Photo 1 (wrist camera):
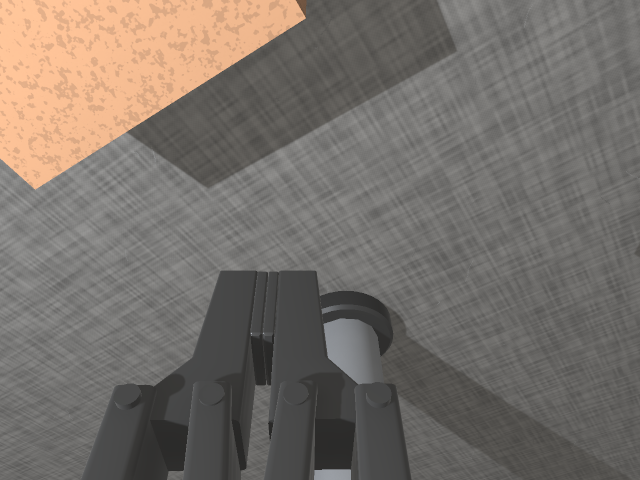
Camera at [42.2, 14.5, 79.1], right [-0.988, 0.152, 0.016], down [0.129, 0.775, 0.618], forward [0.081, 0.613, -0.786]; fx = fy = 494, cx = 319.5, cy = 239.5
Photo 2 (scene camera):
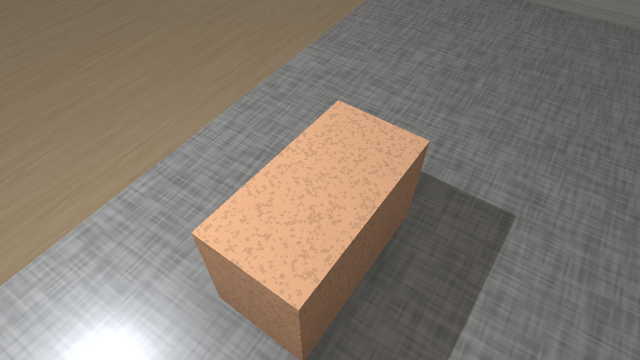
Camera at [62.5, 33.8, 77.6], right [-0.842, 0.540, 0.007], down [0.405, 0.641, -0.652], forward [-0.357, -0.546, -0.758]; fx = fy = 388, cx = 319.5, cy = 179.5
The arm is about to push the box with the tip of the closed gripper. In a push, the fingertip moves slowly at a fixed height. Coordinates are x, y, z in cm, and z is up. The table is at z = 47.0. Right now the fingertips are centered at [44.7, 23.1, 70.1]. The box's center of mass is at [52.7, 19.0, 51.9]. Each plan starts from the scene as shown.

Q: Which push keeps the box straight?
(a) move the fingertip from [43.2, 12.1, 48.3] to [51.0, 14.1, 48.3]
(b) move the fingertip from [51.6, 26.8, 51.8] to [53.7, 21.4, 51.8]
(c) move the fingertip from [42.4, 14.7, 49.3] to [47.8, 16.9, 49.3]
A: (c)

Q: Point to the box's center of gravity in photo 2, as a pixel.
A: [322, 221]
